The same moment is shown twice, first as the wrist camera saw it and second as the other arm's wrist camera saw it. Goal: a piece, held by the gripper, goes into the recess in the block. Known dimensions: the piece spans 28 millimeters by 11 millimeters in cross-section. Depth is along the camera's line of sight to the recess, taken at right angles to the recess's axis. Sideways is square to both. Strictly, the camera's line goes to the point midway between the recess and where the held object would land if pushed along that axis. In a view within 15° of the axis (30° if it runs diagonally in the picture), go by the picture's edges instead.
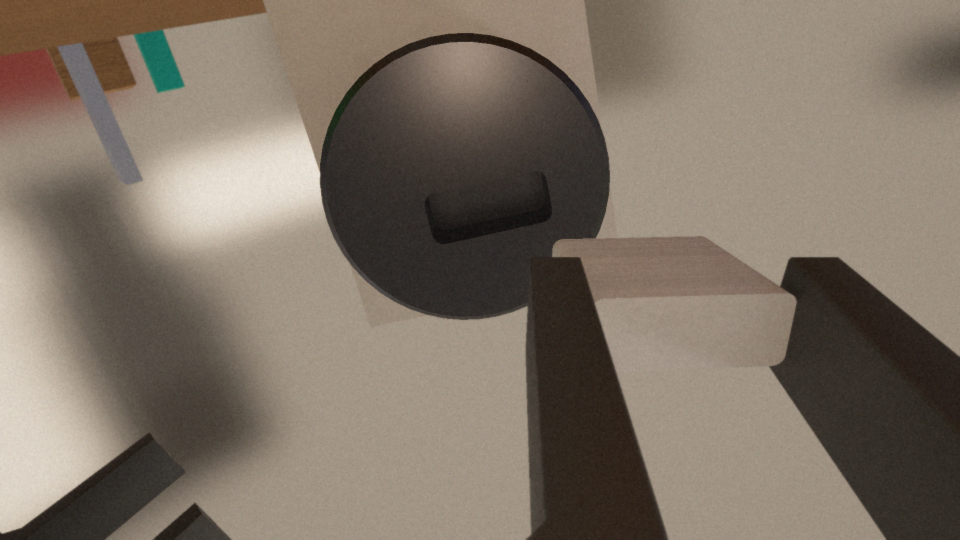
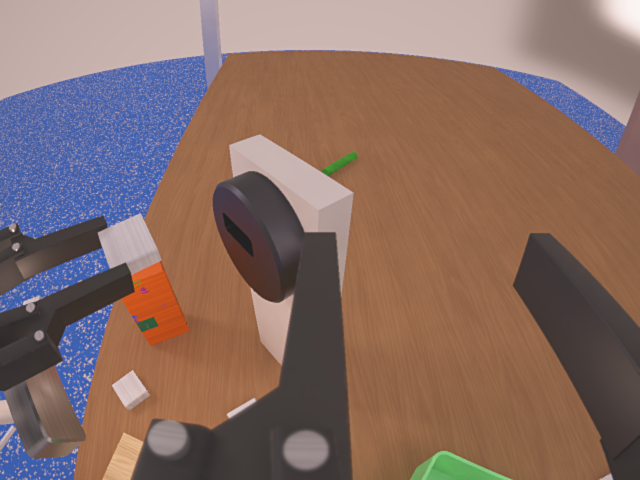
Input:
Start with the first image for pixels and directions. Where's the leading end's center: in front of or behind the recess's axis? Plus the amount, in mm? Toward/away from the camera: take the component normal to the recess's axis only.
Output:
Behind, 10 mm

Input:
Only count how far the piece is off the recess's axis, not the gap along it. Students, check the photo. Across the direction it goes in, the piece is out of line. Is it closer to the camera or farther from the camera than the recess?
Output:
Farther

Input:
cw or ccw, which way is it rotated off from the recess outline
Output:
cw

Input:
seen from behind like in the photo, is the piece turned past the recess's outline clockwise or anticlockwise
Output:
clockwise

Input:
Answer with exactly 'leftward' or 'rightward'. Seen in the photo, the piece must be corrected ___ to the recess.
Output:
leftward

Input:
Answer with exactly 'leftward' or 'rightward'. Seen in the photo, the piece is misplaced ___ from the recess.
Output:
rightward
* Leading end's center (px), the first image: (629, 267)
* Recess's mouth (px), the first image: (488, 208)
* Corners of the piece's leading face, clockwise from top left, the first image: (552, 239), (710, 235), (702, 293), (550, 298)
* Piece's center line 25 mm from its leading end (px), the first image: (688, 330)
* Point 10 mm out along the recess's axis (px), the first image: (490, 219)
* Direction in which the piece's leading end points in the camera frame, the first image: [-0.07, -0.35, 0.93]
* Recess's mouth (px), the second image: (237, 234)
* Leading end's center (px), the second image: (150, 236)
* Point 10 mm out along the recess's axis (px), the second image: (220, 242)
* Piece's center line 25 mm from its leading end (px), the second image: (108, 256)
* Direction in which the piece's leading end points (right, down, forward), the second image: [0.79, -0.40, 0.47]
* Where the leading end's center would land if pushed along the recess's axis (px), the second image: (215, 205)
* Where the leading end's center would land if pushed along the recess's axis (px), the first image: (584, 208)

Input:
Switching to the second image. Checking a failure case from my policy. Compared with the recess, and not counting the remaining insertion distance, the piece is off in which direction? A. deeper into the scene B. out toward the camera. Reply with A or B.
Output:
A

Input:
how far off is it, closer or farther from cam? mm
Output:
farther, 14 mm
